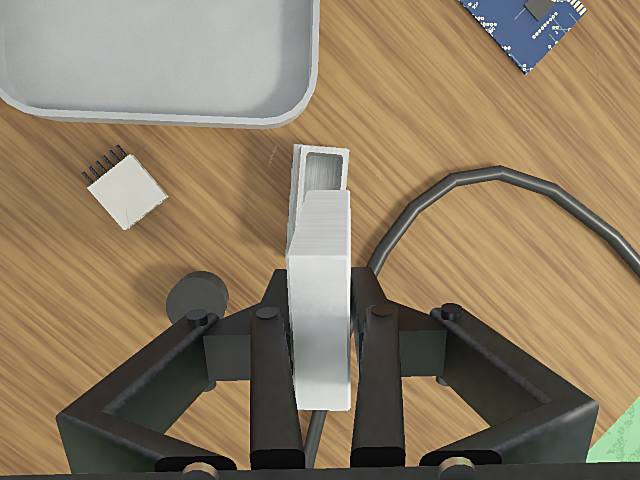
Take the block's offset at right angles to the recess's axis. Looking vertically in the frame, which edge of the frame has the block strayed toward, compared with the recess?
The bottom edge
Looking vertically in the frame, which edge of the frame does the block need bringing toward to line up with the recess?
The top edge
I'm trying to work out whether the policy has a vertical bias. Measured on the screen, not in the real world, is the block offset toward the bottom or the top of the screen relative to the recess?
Bottom
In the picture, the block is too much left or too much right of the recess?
Too much left
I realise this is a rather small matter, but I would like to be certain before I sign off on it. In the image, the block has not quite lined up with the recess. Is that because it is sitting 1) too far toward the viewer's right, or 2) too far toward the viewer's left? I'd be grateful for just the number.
2
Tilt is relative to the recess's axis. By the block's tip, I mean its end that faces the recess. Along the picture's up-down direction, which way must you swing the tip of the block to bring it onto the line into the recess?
Downward
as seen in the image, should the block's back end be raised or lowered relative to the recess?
it should be raised.
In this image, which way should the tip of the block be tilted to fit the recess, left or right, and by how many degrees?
Left, 9 degrees
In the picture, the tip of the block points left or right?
right
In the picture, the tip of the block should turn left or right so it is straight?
left
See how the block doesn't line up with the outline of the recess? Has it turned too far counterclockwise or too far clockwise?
counterclockwise
